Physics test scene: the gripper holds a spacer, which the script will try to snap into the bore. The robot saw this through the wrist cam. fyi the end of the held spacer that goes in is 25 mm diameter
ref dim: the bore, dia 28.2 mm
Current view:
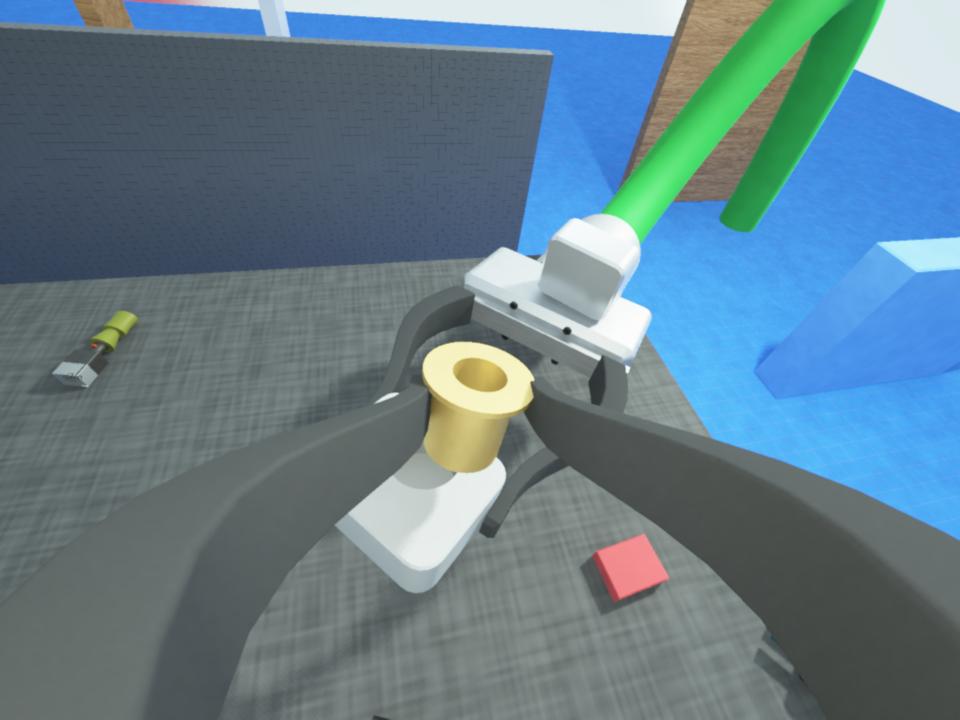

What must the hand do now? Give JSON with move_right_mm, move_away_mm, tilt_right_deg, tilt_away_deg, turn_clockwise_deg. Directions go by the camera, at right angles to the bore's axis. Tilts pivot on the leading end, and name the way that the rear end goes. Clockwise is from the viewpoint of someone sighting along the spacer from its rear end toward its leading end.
{"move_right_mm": -11.9, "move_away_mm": 5.4, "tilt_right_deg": -2, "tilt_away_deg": -9, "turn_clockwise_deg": 0}
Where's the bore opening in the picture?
[424, 454]
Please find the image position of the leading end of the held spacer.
[461, 443]
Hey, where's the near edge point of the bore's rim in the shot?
[416, 488]
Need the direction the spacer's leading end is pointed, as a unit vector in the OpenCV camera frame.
[-0.22, 0.81, 0.55]
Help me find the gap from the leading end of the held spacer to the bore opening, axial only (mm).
19 mm
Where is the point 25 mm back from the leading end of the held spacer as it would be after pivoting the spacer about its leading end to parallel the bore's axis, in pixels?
[473, 393]
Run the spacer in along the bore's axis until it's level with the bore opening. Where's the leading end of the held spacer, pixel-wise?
[453, 473]
